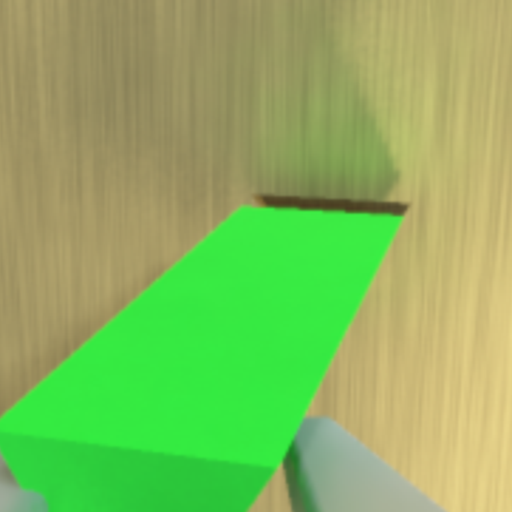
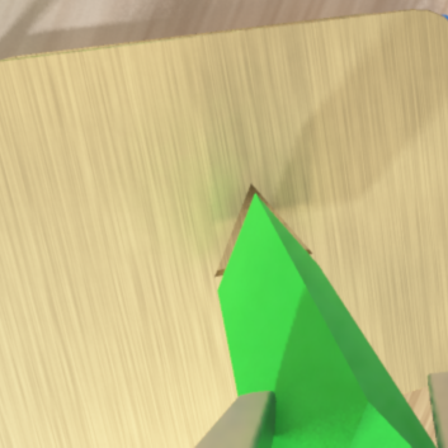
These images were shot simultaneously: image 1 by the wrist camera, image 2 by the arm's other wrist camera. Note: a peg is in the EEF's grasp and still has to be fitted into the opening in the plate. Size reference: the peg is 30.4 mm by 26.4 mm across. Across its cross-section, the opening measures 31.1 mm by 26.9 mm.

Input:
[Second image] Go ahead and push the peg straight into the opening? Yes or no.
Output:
Yes. It's lined up and straight, so guide it straight in.
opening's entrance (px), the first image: (328, 243)
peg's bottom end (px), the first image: (319, 257)
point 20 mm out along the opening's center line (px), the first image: (308, 272)
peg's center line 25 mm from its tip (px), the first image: (291, 296)
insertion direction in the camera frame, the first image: [0.30, -0.30, 0.91]
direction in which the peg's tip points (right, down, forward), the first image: [0.30, -0.30, 0.90]
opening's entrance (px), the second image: (260, 238)
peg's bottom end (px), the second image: (264, 250)
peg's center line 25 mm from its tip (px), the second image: (279, 283)
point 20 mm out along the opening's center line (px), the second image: (270, 261)
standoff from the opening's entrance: 1.01 cm
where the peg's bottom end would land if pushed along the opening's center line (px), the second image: (259, 238)
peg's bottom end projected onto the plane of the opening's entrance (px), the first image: (329, 243)
